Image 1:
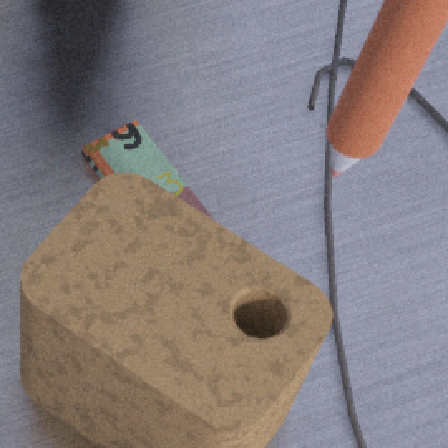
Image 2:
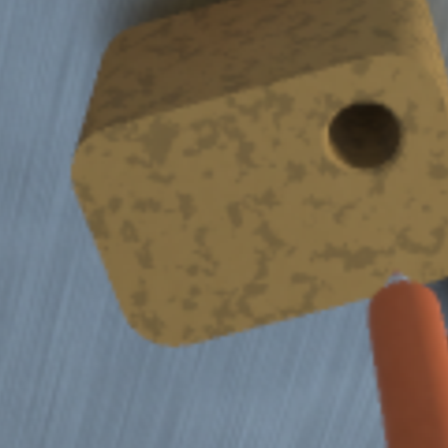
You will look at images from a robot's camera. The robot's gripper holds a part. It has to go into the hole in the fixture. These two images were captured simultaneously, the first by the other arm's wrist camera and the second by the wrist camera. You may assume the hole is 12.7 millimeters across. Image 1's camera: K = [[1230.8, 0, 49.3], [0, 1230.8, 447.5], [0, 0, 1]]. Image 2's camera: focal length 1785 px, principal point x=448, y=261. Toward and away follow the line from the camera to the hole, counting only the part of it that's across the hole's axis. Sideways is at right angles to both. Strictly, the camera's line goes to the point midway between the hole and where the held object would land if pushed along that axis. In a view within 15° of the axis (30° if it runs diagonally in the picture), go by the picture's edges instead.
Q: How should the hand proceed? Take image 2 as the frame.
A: Tilt the part's rear end 2.6° left, pivoting on its leading end. Move the part 3 mm left and 2 mm farther from the camera. Then push it straight in.
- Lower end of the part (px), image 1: x=334, y=174
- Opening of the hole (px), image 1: x=260, y=312
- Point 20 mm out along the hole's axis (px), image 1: x=277, y=266
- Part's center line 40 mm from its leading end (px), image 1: x=406, y=29
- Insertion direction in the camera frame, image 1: [-0.03, 0.39, 0.92]
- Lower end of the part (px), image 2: x=396, y=273
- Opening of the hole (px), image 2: x=364, y=137
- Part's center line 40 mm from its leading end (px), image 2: x=423, y=414
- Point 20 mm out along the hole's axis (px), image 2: x=367, y=186
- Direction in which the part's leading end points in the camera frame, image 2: [-0.11, -0.44, 0.89]
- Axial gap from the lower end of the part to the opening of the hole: 55 mm
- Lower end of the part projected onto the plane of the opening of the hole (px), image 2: x=382, y=125
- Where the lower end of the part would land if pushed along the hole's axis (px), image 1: x=277, y=317
